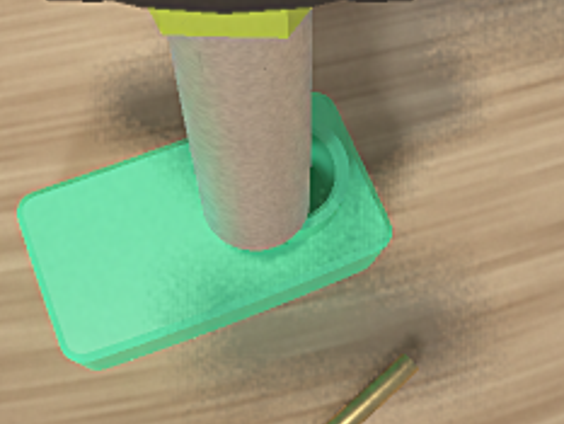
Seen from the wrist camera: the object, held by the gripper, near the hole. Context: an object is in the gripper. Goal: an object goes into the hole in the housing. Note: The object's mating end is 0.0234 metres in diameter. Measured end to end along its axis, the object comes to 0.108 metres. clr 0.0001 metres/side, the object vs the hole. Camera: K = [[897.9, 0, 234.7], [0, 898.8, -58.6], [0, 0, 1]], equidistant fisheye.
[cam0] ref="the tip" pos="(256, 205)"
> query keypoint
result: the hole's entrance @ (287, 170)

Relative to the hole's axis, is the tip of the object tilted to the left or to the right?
right
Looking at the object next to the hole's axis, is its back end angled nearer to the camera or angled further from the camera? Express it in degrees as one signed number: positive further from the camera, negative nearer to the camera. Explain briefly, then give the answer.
If it were straight, the object would be seen about 15° from end-on
It's seen about 27° from end-on
Its back end leans 27 - 15 = 12° further from the camera, so its tip points nearer to the camera
=> +12
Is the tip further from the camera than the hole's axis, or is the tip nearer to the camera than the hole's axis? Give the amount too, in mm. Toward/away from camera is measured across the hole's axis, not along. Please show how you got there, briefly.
Tip at (256, 205), hole at (287, 170)
Gap along the axis ≈ 15.8 mm
Pushed straight in, it lands at (253, 222)
Its miss has a component of 56.9 px nearer to the camera
Scale that way ≈ 4.01 px/mm
Offset = 56.9 / 4.01 = 14.2 mm
=> nearer, 14.2 mm
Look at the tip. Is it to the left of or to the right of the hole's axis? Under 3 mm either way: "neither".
left
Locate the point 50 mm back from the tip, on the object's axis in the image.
(244, 77)
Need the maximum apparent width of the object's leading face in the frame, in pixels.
88 px
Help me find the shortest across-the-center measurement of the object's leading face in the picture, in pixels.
77 px
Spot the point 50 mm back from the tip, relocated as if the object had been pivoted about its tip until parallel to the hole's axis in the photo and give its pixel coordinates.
(266, 132)
